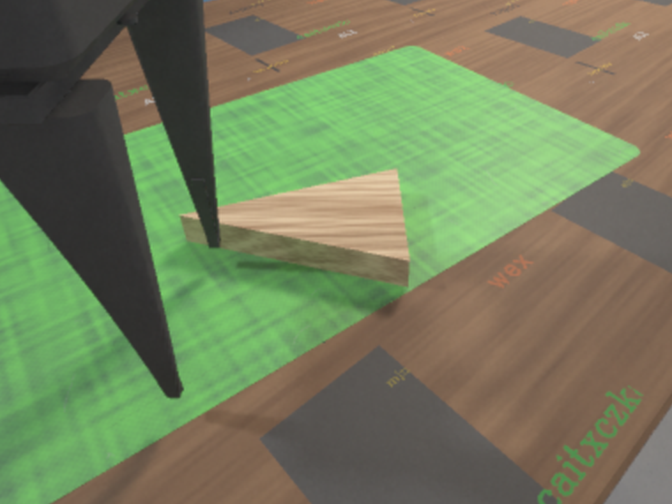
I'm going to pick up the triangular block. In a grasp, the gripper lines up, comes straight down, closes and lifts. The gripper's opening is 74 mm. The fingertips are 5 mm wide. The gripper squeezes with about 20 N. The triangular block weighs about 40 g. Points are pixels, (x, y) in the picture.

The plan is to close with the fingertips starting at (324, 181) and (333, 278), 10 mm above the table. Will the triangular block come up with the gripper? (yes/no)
yes
